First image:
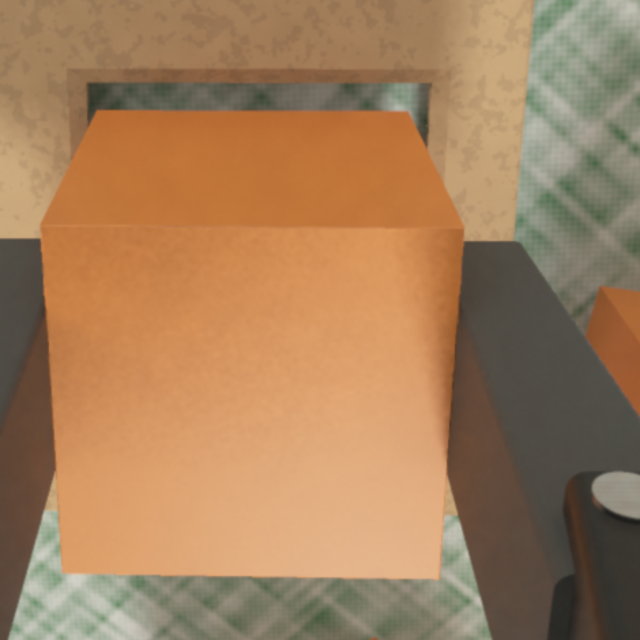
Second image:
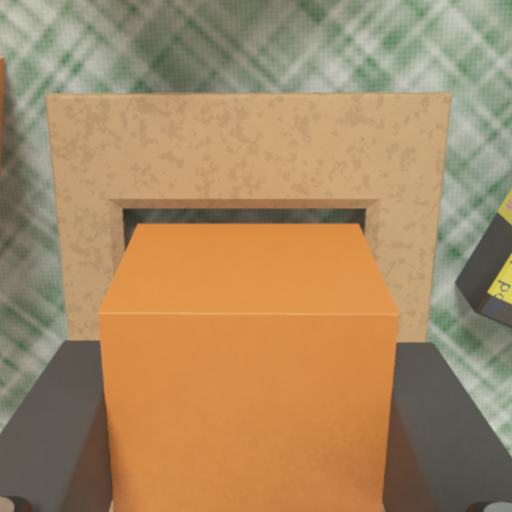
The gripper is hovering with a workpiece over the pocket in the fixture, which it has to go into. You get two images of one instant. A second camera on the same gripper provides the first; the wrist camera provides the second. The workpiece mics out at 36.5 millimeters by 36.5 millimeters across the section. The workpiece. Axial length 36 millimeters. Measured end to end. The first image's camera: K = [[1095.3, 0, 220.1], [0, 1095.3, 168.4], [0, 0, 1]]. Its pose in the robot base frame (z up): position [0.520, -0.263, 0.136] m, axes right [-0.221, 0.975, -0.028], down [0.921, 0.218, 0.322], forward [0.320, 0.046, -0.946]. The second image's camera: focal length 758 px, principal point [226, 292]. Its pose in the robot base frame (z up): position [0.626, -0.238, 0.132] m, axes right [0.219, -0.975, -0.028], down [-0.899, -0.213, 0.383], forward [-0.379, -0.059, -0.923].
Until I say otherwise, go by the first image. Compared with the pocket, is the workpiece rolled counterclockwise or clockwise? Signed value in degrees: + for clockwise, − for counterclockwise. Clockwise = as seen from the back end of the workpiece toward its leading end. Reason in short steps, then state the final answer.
Across its leading end, its midline runs from [103, 252] to [400, 254]
Matched to the pocket, that would run from [103, 252] to [400, 254]
So it's rolled about 0°
Answer: 0
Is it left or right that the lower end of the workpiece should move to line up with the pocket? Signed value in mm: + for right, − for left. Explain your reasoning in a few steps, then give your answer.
Leading end at [251, 253], pocket at [257, 246]
Gap along the axis ≈ 1.3 mm
Pushed straight in, it lands at [251, 249]
Its miss has a component of 5.6 px left
Scale that way ≈ 8.07 px/mm
Offset = 5.6 / 8.07 = 0.7 mm
Answer: 0.7
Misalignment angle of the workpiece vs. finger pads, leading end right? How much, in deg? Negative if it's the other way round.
0
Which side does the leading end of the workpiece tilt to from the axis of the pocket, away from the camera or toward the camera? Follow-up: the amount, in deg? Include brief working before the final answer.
If it were straight, the workpiece would be seen about 23° from end-on
It's seen about 23° from end-on
Its back end leans 23 - 23 = 0°
Answer: 0°
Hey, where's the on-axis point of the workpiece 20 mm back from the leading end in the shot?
[250, 328]
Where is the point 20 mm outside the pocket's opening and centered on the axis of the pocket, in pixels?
[257, 319]
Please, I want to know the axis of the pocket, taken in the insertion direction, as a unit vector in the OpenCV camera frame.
[0.03, -0.32, 0.95]
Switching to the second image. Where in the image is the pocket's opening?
[243, 322]
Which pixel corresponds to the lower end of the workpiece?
[247, 323]
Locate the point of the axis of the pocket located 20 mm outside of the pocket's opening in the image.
[242, 377]
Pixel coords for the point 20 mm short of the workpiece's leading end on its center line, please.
[247, 379]
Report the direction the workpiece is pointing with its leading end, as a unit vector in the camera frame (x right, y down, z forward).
[0.03, -0.38, 0.92]
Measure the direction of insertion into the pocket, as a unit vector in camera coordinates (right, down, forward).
[0.03, -0.38, 0.92]
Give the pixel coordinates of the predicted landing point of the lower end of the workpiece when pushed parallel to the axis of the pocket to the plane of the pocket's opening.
[247, 320]
